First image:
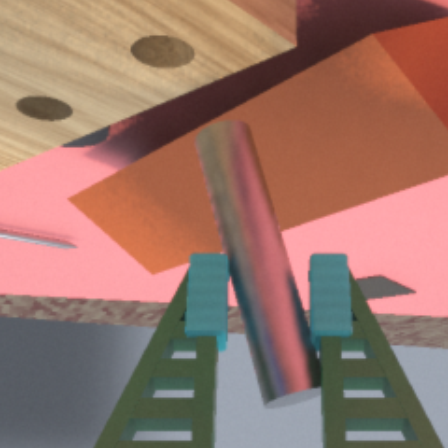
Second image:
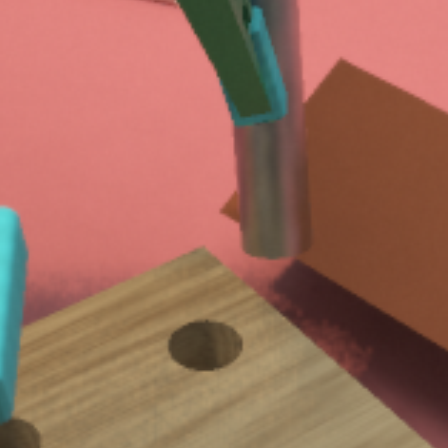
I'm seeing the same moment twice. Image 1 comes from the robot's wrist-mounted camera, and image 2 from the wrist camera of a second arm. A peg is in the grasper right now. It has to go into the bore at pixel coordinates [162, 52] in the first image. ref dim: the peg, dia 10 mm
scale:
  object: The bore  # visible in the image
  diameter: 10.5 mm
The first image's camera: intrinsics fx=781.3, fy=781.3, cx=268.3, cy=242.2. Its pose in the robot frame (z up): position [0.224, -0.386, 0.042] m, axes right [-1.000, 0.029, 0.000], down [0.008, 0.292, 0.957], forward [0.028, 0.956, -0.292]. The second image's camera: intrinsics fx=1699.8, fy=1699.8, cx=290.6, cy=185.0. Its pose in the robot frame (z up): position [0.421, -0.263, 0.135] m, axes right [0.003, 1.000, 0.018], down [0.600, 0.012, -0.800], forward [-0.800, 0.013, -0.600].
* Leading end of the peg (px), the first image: x=222, y=136
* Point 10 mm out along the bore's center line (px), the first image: x=160, y=107
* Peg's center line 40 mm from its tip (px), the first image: x=283, y=354
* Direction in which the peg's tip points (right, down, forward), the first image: [-0.26, -0.90, 0.36]
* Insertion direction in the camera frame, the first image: [0.00, -0.96, 0.29]
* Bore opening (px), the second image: x=205, y=345
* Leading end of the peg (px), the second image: x=277, y=244
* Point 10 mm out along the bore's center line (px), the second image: x=204, y=290
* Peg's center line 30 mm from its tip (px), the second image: x=263, y=39
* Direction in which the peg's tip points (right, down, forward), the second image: [0.06, 0.93, 0.37]
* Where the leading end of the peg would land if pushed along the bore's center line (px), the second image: x=276, y=302
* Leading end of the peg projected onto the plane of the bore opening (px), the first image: x=223, y=80
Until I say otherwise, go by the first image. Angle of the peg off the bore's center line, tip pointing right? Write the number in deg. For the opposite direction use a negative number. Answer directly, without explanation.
-14.4
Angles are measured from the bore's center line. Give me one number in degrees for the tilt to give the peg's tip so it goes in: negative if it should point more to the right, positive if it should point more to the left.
-14.4°
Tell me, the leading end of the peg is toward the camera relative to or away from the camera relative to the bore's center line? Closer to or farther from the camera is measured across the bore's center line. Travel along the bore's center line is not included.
Away
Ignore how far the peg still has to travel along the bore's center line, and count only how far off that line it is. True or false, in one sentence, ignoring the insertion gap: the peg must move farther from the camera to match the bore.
False, it must not move farther from the camera.
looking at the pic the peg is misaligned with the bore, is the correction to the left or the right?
to the left
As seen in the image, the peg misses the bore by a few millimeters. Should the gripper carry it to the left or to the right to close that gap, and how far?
To the left, 11 mm
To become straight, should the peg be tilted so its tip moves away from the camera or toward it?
It should be tilted so its tip moves toward the camera.
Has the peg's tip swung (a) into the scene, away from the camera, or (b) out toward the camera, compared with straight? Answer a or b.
a
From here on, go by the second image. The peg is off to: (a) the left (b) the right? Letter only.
b
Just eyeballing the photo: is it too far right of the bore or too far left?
It's too far right.
